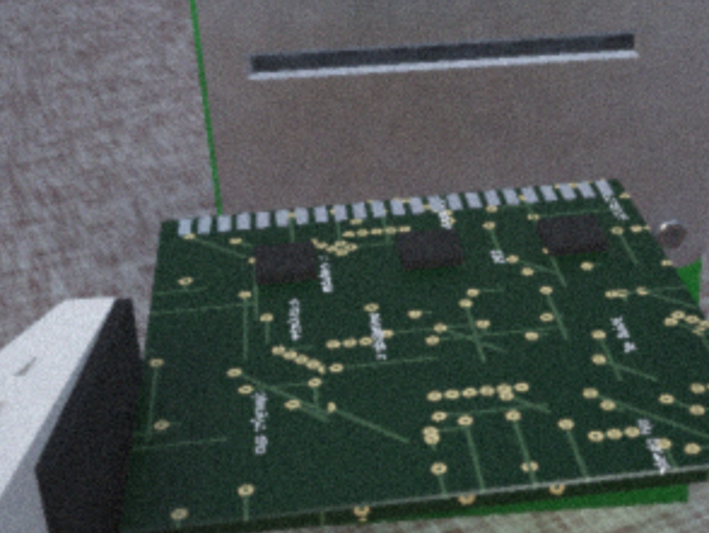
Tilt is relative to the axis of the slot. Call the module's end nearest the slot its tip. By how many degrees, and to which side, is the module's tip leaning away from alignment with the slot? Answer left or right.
4 degrees, left
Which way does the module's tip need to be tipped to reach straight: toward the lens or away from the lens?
Away from the lens, by 3°.
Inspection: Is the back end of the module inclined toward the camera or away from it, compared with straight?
The back end is inclined 3° away from the camera.
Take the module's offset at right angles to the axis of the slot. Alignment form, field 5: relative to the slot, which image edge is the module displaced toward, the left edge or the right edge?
Left edge
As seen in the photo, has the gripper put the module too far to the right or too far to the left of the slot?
It has put it too far to the left.
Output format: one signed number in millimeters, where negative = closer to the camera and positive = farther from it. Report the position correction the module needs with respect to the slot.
-5.7
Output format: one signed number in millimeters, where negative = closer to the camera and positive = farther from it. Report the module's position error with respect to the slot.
5.7
